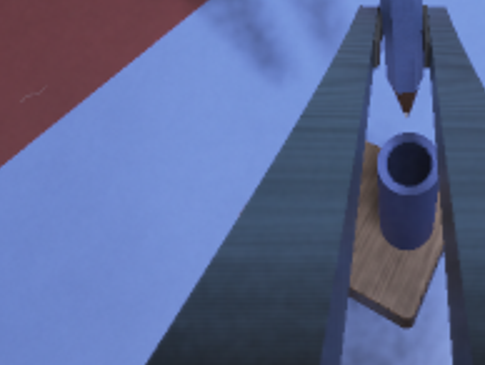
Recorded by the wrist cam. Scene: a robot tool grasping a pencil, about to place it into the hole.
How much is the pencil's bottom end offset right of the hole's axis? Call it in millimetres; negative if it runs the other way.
-1.1

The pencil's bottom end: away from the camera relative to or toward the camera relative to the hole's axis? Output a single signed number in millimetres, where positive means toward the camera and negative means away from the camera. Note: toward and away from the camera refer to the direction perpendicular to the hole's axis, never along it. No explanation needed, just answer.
-8.9

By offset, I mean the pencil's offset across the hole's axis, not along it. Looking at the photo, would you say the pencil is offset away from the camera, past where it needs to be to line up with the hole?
Yes

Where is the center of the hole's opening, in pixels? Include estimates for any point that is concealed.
(409, 162)

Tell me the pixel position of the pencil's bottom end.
(407, 116)

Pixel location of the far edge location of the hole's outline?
(409, 141)

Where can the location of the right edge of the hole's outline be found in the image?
(431, 163)

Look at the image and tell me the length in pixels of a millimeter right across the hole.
3.3

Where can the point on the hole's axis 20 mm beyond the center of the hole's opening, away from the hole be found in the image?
(410, 130)

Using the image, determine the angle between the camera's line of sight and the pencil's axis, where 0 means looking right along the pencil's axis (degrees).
27.9 degrees

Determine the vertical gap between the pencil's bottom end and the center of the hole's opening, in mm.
11.2 mm

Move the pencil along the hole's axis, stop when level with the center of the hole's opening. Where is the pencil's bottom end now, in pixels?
(406, 134)
